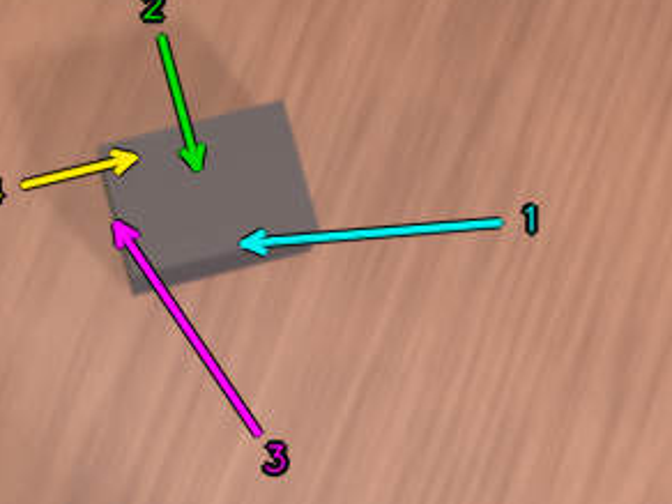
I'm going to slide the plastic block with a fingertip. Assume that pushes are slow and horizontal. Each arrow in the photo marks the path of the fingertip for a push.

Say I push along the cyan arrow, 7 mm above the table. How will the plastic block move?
It slides, and turns clockwise by about 30° (seen from above).
